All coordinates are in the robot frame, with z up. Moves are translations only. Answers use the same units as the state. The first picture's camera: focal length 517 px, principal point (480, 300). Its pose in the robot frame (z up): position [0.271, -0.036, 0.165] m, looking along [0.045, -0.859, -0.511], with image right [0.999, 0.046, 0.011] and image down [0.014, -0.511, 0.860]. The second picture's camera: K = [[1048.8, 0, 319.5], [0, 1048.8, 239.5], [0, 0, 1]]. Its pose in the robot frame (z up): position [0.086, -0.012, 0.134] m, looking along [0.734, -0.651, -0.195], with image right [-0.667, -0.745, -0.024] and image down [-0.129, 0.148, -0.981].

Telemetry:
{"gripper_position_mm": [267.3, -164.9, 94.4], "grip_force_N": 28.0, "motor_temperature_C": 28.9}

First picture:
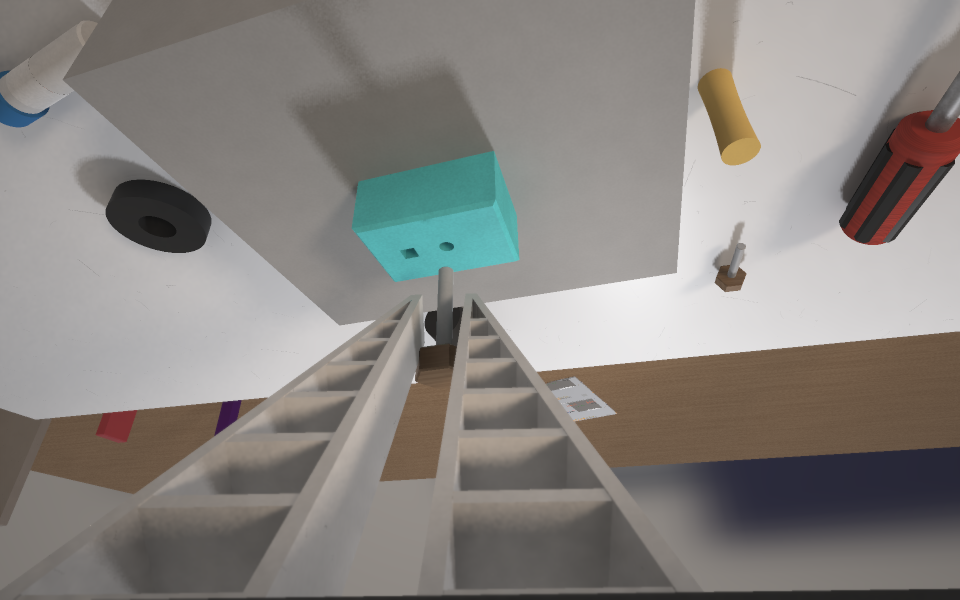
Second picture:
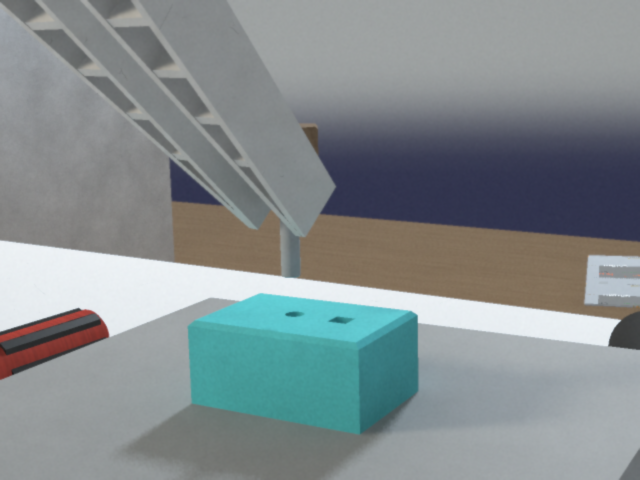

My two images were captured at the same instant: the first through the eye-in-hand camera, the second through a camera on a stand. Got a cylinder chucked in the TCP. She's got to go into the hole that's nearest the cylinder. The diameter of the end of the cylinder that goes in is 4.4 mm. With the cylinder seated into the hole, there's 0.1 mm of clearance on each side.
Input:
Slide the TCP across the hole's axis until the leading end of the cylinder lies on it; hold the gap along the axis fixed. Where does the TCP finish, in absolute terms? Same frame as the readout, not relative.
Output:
[267.3, -165.6, 94.4]
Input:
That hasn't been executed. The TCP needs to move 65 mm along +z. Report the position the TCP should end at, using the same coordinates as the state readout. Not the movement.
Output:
[267.3, -164.9, 159.4]
